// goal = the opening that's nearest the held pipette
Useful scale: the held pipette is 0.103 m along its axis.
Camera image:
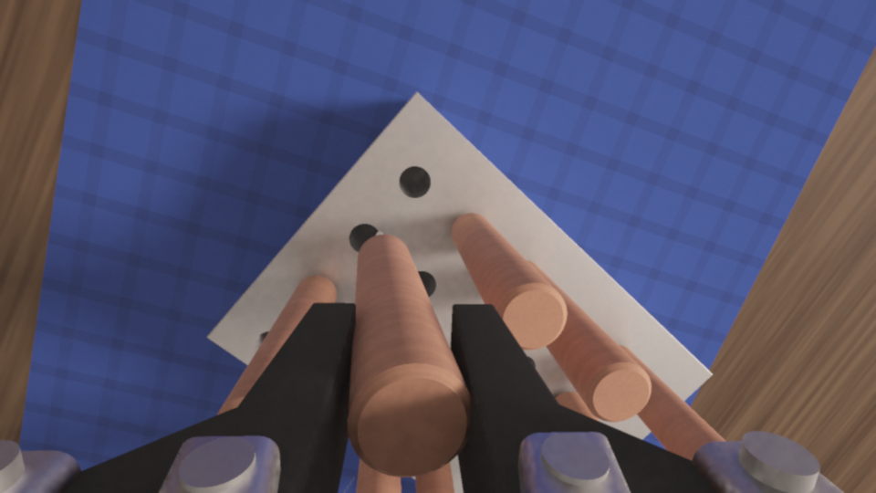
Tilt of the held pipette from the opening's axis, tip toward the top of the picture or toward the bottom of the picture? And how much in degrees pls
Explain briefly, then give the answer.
Tip at [379, 234]
50 mm back along its center line: [387, 278]
If it were straight, that would be at [371, 287]
The difference has a component of 8.4 px toward the top of the picture
At about 4.45 px/mm, that's 8.4 / 4.45 = 1.9 mm
Its rear end leans asin(1.9 / 50) = 2° that way, so its tip points toward the bottom of the picture
Answer: 2° down
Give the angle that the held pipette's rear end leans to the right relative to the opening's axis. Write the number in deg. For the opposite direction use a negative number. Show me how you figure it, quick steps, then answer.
Tip at [379, 234]
50 mm back along its center line: [387, 278]
If it were straight, that would be at [371, 287]
The difference has a component of 16.4 px to the right
At about 4.73 px/mm, that's 16.4 / 4.73 = 3.5 mm
Its rear end leans asin(3.5 / 50) = 4° that way, so its tip points to the left
Answer: +4
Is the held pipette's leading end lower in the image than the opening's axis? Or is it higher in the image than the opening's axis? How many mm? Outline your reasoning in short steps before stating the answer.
Tip at [379, 234], opening at [364, 238]
Gap along the axis ≈ 0.2 mm
Pushed straight in, it lands at [379, 234]
Its miss has a component of 4.6 px toward the top of the picture
Scale that way ≈ 3.04 px/mm
Offset = 4.6 / 3.04 = 1.5 mm
Answer: 1.5 mm higher
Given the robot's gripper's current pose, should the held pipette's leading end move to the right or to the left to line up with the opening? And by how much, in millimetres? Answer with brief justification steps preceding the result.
Tip at [379, 234], opening at [364, 238]
Gap along the axis ≈ 0.2 mm
Pushed straight in, it lands at [379, 234]
Its miss has a component of 14.9 px to the right
Scale that way ≈ 3.15 px/mm
Offset = 14.9 / 3.15 = 4.7 mm
Answer: 4.7 mm left
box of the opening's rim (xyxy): [349, 223, 380, 253]
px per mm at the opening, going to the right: 3.1
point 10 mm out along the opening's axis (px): [362, 246]
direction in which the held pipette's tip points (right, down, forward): [-0.16, -0.21, 0.96]
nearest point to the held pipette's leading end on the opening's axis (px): [364, 239]
